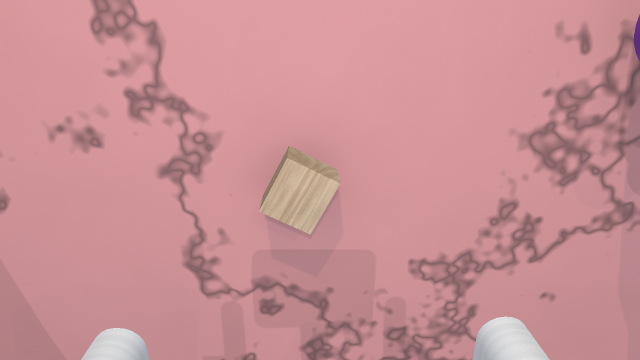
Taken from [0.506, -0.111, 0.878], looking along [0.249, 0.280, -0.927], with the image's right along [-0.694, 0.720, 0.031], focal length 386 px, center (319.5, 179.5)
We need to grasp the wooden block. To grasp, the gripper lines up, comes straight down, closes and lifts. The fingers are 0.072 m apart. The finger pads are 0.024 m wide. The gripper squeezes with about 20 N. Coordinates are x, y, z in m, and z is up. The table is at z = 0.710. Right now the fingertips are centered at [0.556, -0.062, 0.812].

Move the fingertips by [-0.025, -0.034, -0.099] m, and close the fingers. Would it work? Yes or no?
No

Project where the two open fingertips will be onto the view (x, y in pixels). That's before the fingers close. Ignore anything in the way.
[205, 99] and [376, 97]

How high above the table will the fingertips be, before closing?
0.004 m

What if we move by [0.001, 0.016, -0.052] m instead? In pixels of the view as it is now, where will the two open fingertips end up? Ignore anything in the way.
[242, 271] and [440, 266]

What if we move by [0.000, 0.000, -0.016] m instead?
[176, 315] and [447, 307]

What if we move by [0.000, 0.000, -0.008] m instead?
[165, 338] and [457, 329]

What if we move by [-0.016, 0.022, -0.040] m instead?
[283, 270] and [500, 265]
